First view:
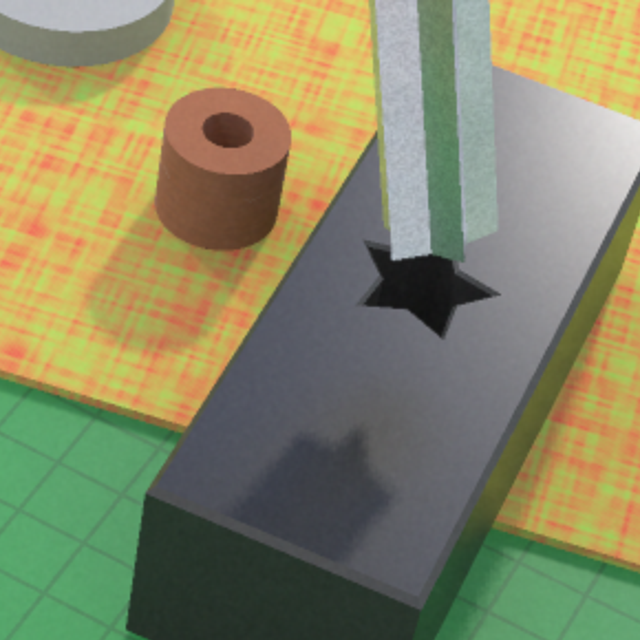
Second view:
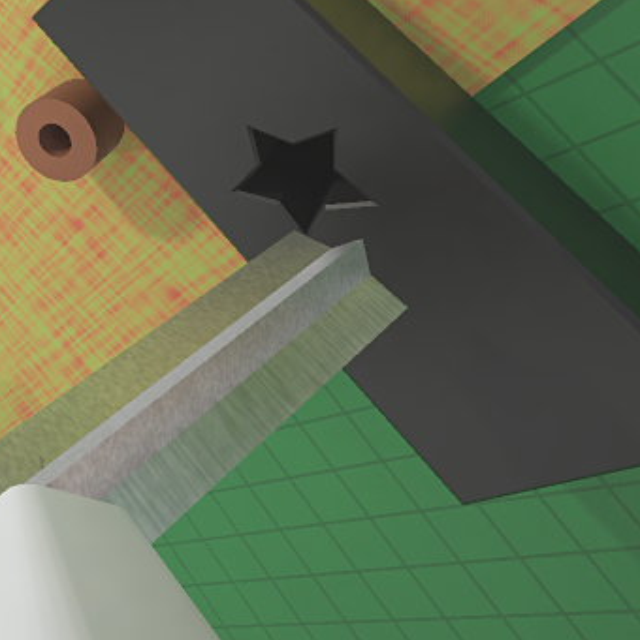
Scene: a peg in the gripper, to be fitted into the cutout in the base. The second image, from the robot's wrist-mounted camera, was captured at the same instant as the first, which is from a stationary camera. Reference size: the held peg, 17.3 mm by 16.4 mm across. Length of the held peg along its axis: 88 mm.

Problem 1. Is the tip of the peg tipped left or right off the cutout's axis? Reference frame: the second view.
Right
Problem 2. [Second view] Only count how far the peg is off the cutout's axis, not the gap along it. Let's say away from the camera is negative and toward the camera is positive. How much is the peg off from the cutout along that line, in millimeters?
-4 mm
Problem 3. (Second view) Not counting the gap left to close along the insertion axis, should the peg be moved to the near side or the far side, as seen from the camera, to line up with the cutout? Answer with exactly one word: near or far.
near
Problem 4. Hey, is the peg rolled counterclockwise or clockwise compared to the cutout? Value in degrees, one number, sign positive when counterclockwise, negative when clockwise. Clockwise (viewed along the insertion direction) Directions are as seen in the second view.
10
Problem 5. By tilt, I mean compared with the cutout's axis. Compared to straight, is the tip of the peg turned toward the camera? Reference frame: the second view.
Yes
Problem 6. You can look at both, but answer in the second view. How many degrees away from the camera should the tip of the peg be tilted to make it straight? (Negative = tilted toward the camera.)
10°
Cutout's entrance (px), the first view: (423, 282)
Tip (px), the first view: (437, 237)
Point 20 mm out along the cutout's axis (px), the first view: (446, 189)
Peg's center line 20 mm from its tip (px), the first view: (430, 114)
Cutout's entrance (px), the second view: (297, 178)
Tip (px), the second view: (341, 278)
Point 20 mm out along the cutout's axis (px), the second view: (273, 225)
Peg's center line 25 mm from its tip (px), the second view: (245, 356)
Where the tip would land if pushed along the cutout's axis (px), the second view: (358, 222)
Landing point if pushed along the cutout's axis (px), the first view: (413, 333)
